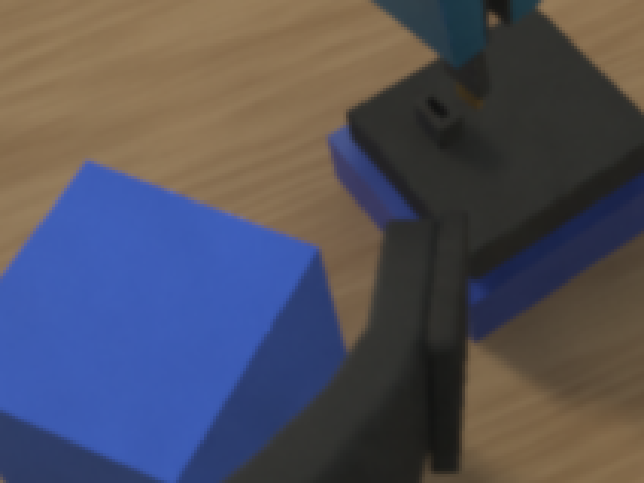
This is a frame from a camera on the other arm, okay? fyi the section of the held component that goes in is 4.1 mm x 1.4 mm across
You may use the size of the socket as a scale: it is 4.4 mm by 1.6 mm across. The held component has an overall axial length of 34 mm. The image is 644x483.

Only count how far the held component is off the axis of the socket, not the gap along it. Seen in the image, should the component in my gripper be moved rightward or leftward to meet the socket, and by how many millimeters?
Leftward, 4.9 mm

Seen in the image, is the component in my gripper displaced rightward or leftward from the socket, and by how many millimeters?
Rightward, 4.9 mm

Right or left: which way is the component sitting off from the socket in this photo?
right

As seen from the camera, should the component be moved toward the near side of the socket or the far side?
far

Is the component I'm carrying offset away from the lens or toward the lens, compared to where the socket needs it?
It's offset toward the lens.
